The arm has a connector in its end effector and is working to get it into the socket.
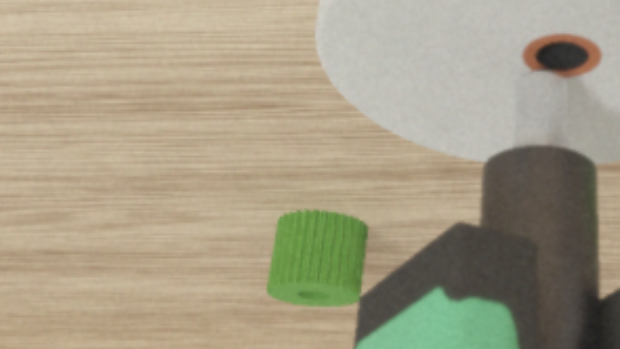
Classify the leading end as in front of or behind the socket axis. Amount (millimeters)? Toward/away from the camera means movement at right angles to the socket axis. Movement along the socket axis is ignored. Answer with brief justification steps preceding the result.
Leading end at (541, 78), socket at (562, 56)
Gap along the axis ≈ 1.6 mm
Pushed straight in, it lands at (541, 66)
Its miss has a component of 10.5 px away from the viewer
Scale that way ≈ 5.19 px/mm
Offset = 10.5 / 5.19 = 2.0 mm
Final answer: behind, 2.0 mm
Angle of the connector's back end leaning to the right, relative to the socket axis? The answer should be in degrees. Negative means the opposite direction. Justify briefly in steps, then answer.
Leading end at (541, 78)
20 mm back along its center line: (538, 258)
If it were straight, that would be at (538, 258)
The difference has a component of 0.0 px to the left
At about 10.6 px/mm, that's 0.0 / 10.6 = 0.0 mm
Its back end leans asin(0.0 / 20) = 0° that way
Final answer: 0
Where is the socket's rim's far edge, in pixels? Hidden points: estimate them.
(561, 70)
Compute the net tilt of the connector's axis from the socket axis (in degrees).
0 degrees
